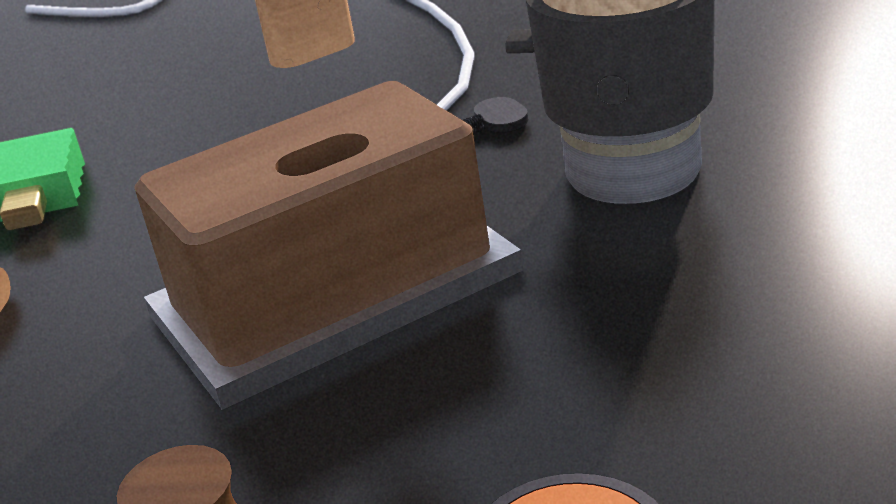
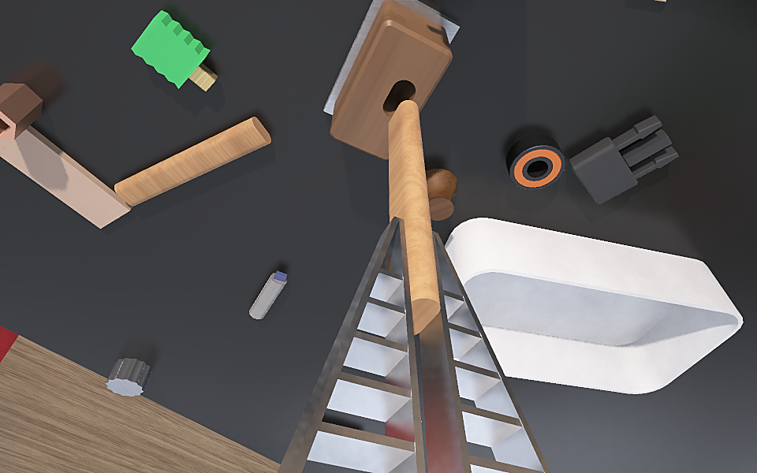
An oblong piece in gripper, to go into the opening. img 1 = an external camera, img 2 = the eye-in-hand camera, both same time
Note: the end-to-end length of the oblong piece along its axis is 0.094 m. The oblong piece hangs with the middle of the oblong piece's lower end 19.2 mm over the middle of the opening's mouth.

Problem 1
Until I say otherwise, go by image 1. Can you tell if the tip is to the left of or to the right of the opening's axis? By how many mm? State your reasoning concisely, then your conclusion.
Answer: Tip at [312, 50], opening at [322, 154]
Gap along the axis ≈ 19.2 mm
Pushed straight in, it lands at [333, 149]
Its miss has a component of 12.2 px to the right
Scale that way ≈ 5.62 px/mm
Offset = 12.2 / 5.62 = 2.2 mm
Final answer: 2.2 mm right

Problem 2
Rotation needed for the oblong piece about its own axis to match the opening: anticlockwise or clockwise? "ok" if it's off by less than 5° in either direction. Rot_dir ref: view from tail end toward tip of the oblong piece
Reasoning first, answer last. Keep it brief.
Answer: Across its tip, its midline runs from [272, 65] to [351, 36]
Matched to the opening, that would run from [272, 65] to [351, 36]
So it's rolled about 0°
Final answer: ok

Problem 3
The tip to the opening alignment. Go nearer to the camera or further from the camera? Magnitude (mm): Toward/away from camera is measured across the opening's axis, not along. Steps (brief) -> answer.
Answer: Image 1: tip at [312, 50], opening at [322, 154]
Image 2: tip at [403, 117], opening at [399, 99]
Let g be the gap along the axis, d the offset away from image 1's camera, and s the offset to the right in image 1
s ≈ 2.2 mm
In image 1 it looks 17.6 mm out along the axis: 0.9 g + 0.45 d = 17.6
In image 2 it looks 6.9 mm out along the axis: 0.45 g - 0.7 d - 0.55 s = 6.9
Solving: g = 19.2 mm, d = 0.7 mm
Final answer: 0.7 mm nearer

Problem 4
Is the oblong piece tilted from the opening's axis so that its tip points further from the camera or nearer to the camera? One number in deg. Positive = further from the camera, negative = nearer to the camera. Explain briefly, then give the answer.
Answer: If it were straight, the oblong piece would be seen about 68° from end-on
It's seen about 68° from end-on
Its tail end leans 68 - 68 = 0°
Final answer: 0
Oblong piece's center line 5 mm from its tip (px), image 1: [306, 23]
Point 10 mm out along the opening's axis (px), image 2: [399, 111]
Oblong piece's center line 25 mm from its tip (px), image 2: [405, 154]
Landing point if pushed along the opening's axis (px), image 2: [401, 94]

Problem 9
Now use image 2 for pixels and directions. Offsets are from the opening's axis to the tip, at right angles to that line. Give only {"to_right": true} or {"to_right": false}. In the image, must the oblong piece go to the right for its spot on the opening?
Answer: {"to_right": false}

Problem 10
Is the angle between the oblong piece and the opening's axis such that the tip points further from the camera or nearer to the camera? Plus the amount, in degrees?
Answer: 0°
